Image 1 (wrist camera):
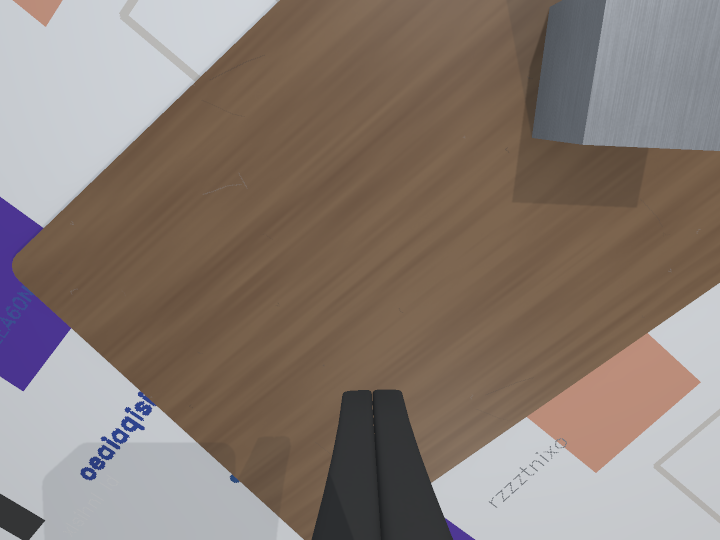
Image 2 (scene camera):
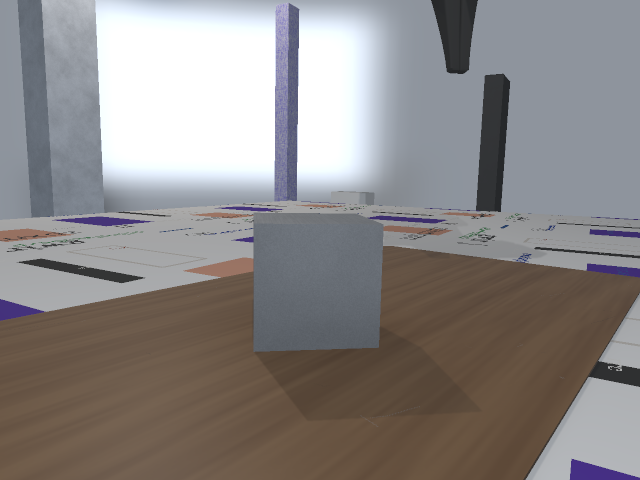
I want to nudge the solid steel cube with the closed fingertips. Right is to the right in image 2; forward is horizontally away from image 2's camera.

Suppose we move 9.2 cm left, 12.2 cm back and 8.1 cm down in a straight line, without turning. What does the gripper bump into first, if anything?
Nothing
